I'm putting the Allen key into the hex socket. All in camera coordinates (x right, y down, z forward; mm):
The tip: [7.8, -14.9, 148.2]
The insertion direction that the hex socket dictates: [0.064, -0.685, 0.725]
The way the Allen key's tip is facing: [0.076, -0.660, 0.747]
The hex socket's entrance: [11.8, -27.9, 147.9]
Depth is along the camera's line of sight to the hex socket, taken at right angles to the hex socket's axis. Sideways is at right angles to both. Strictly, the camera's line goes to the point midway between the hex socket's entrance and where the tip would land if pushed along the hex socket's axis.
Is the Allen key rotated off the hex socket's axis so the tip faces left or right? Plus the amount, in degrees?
Right, 1°

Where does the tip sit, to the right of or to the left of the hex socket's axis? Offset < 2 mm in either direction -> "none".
Left

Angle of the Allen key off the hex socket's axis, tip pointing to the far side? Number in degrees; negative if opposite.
2

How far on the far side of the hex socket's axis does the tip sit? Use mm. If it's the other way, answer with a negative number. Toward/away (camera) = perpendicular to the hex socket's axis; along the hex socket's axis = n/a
10
